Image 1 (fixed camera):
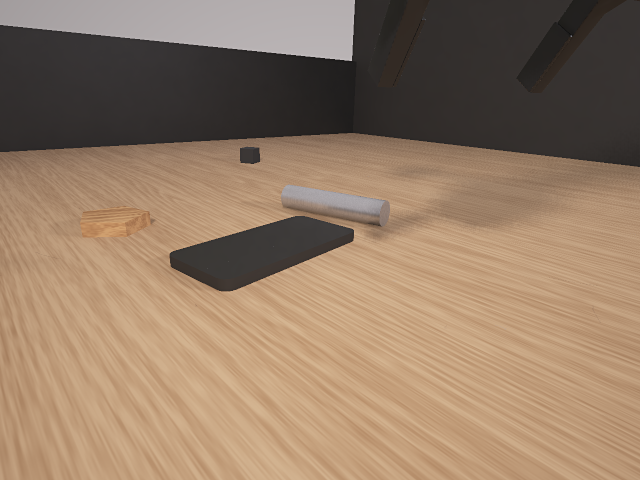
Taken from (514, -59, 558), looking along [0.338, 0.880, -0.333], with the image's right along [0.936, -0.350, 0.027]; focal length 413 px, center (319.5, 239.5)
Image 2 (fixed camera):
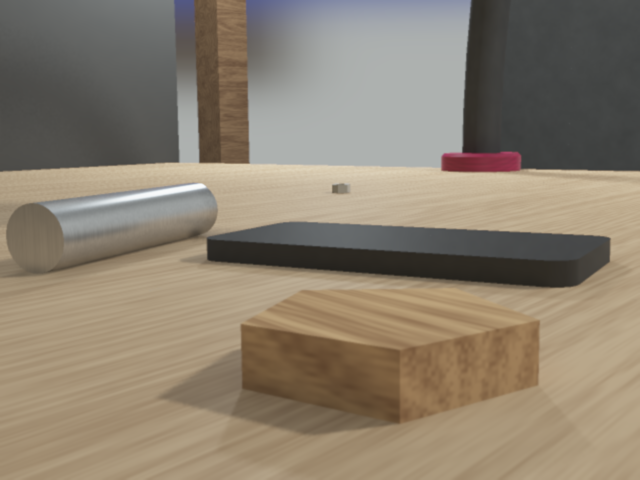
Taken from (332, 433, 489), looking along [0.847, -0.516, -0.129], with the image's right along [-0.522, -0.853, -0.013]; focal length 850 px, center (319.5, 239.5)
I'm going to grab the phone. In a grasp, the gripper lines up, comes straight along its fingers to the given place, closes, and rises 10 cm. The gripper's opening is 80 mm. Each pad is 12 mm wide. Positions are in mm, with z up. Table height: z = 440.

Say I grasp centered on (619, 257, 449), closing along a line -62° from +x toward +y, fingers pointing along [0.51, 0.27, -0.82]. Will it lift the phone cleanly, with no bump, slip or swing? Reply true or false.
true
